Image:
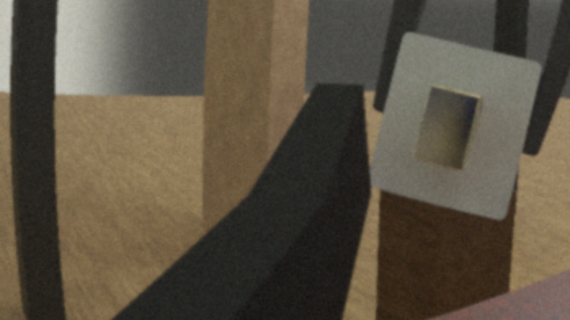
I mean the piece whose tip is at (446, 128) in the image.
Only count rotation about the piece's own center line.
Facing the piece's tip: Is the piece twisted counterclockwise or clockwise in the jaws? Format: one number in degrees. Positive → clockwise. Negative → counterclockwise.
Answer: -2
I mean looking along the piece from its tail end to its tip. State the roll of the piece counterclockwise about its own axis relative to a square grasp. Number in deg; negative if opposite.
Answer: -2
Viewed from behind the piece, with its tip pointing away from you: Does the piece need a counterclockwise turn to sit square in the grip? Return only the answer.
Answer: yes
